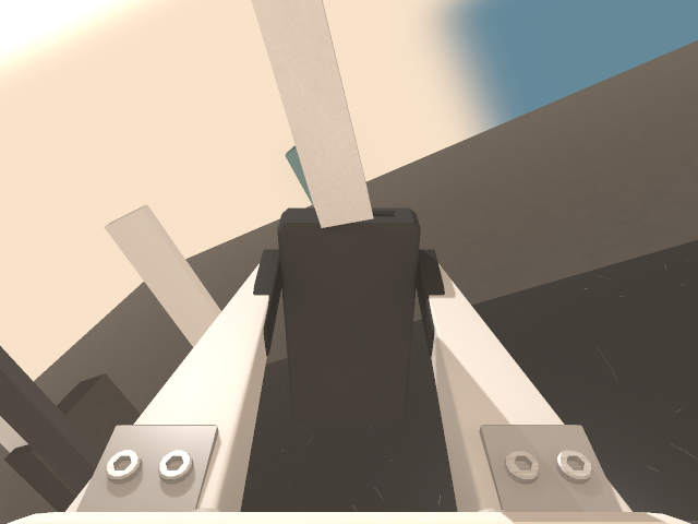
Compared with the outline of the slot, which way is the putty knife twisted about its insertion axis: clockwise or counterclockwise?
It's twisted clockwise.

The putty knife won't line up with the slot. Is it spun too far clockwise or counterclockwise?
It's spun 5° too far clockwise.

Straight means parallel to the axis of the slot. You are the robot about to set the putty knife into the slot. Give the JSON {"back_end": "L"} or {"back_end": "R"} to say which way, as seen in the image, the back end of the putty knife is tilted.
{"back_end": "L"}

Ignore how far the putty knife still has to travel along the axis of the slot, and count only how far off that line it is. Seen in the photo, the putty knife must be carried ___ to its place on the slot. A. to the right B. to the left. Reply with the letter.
A

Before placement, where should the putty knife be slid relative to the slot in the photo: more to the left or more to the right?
It should be slid more to the right.

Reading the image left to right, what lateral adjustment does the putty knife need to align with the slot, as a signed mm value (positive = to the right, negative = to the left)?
+4.7 mm

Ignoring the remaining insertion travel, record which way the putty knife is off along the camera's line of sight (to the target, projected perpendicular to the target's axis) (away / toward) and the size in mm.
Toward, 9.6 mm

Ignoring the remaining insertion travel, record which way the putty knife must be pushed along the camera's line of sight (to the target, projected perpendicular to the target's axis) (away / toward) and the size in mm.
Away, 9.6 mm

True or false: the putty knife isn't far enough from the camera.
True
